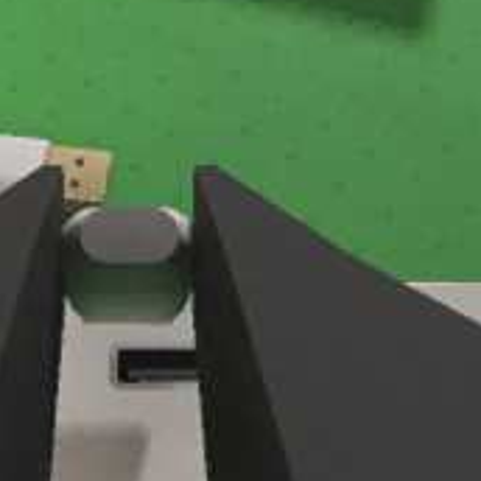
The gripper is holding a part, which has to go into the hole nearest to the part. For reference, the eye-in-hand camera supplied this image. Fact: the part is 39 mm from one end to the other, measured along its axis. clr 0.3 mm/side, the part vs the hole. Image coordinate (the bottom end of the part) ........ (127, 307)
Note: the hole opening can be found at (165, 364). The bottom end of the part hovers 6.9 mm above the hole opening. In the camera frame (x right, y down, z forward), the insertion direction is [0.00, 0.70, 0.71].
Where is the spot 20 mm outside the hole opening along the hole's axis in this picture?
(169, 279)

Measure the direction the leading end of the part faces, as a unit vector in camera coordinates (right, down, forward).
[-0.01, 0.39, 0.92]

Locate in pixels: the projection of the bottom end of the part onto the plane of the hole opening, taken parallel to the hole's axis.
(127, 336)

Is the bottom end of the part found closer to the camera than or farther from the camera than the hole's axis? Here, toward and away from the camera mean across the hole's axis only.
Farther

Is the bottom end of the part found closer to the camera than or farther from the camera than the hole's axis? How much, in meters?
Farther, 0.0042 m

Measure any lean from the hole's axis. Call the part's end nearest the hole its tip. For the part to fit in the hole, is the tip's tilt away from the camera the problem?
Yes
